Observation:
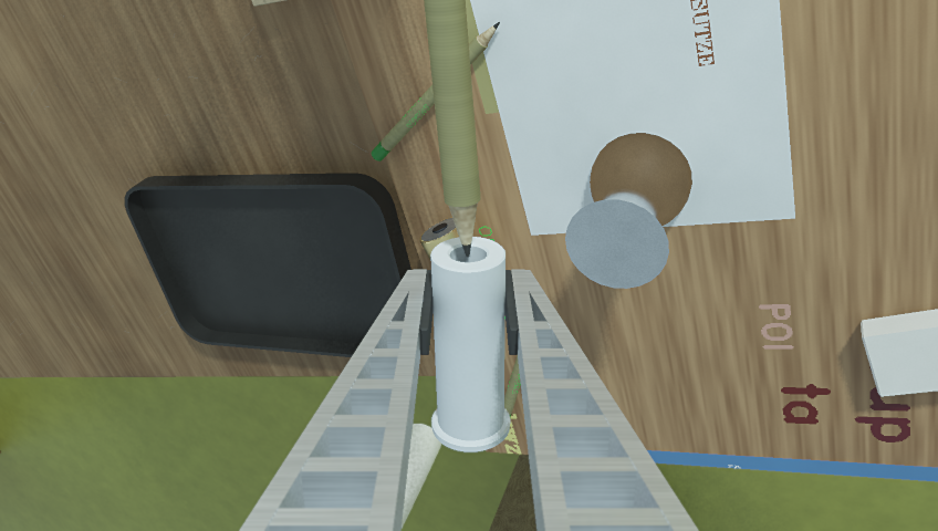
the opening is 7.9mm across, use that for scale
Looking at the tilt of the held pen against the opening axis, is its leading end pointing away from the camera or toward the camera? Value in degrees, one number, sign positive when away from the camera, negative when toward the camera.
0
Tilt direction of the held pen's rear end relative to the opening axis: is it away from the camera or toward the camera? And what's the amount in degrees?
0 degrees
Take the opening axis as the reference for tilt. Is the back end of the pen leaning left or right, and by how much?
Left, 4°
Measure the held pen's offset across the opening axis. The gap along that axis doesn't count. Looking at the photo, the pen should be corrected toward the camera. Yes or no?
No
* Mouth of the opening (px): [468, 252]
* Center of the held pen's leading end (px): [467, 256]
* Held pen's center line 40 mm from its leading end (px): [450, 66]
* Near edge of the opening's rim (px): [468, 261]
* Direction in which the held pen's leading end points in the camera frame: [0.08, 0.88, 0.47]
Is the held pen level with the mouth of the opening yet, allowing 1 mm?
Yes
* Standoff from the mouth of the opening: 0 mm
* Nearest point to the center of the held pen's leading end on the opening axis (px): [468, 251]
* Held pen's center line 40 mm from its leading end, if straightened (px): [464, 66]
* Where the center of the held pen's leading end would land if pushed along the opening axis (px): [467, 257]
